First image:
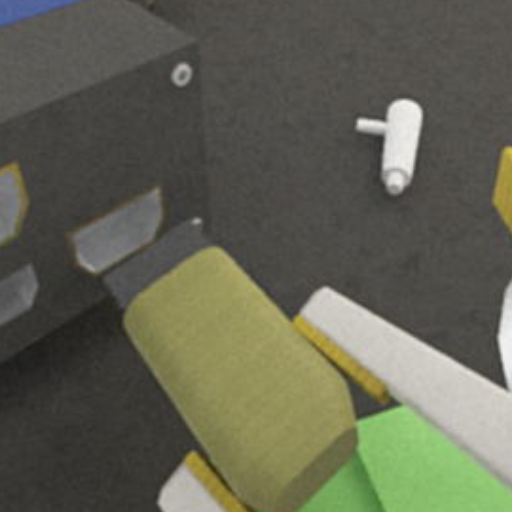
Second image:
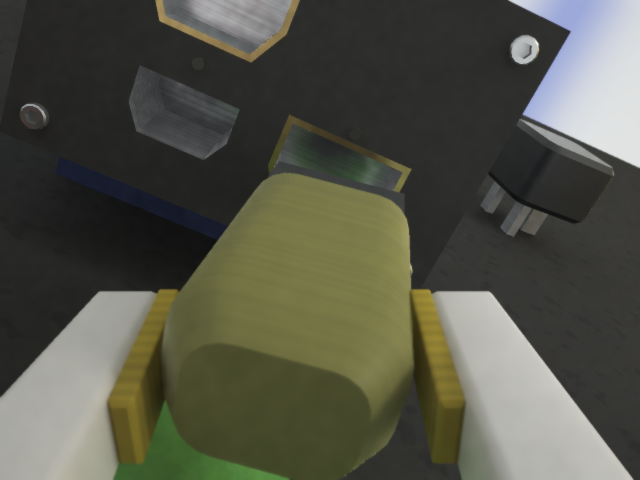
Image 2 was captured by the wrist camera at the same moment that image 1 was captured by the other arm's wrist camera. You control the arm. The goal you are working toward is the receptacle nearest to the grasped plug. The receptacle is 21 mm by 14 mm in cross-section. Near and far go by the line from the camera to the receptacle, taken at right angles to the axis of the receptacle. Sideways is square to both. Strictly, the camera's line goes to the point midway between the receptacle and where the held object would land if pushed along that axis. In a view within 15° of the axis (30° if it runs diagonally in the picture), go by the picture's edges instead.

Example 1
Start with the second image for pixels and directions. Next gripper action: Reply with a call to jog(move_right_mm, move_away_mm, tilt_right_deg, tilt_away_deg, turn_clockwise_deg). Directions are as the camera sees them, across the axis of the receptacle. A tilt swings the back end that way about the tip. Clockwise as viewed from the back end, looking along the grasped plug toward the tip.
jog(-0.4, -1.7, 4, 2, 11)
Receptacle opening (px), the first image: (121, 233)
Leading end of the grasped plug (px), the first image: (155, 266)
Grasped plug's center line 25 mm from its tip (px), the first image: (223, 351)
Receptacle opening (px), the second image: (331, 183)
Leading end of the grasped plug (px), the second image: (331, 215)
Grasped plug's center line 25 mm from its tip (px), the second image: (310, 282)
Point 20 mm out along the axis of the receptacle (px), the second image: (327, 226)
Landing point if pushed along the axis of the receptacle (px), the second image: (333, 192)
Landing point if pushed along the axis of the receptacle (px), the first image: (126, 236)
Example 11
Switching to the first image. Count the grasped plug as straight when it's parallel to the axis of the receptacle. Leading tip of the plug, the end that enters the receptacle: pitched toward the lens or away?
Away
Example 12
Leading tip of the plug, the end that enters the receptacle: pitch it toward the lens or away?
Toward the lens
